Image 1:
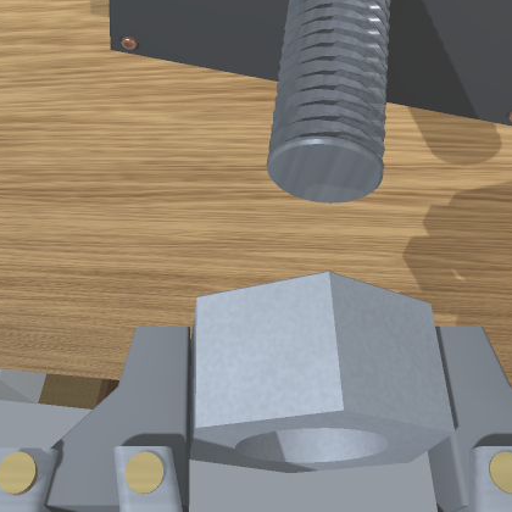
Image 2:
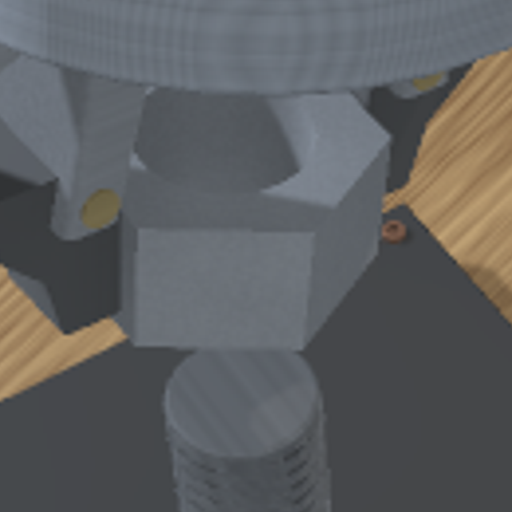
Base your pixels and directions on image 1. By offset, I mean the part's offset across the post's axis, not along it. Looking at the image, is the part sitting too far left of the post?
Yes
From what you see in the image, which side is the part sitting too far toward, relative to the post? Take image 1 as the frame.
The left
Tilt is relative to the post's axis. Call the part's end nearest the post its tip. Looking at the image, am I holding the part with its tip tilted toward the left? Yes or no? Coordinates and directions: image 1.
Yes
